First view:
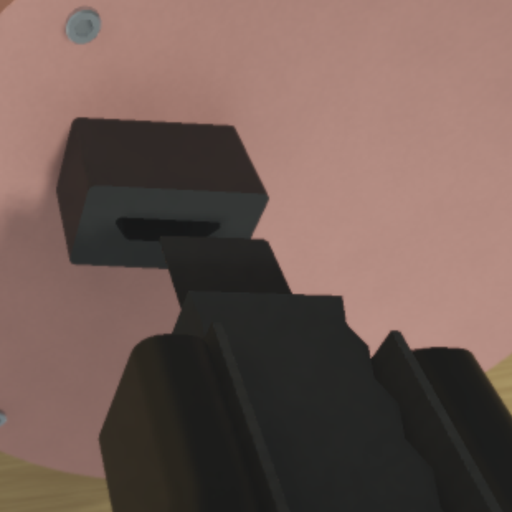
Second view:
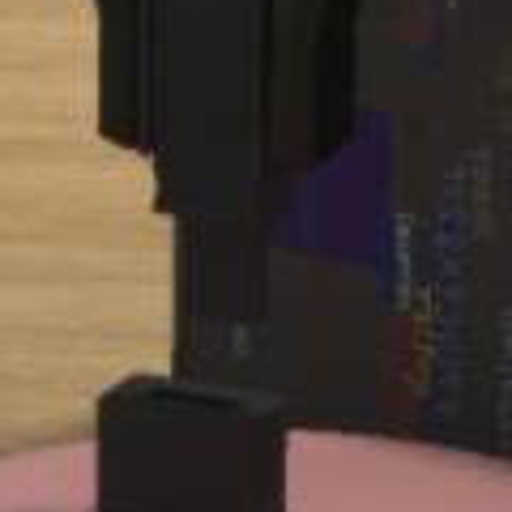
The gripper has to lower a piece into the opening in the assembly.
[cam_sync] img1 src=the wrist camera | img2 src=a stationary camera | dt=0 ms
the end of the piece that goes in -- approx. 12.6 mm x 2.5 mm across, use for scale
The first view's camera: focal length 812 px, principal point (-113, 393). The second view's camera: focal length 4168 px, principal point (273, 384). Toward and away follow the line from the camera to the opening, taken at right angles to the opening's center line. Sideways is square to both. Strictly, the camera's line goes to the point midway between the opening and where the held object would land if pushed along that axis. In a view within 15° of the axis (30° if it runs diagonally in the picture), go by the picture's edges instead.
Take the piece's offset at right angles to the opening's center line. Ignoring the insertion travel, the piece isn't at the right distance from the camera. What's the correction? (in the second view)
Bring it closer to the camera.

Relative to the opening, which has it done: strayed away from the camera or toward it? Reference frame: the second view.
away
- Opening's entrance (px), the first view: (165, 230)
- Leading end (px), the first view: (209, 245)
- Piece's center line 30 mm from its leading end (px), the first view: (288, 450)
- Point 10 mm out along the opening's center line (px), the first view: (182, 281)
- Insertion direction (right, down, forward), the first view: [0.02, -0.75, 0.66]
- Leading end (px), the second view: (220, 317)
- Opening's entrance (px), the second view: (192, 398)
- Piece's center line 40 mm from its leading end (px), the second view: (224, 23)
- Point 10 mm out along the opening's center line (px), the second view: (193, 326)
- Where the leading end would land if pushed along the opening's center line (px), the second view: (219, 388)
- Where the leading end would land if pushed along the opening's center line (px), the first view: (190, 195)

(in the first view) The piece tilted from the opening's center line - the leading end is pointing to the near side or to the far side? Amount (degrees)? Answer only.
0°
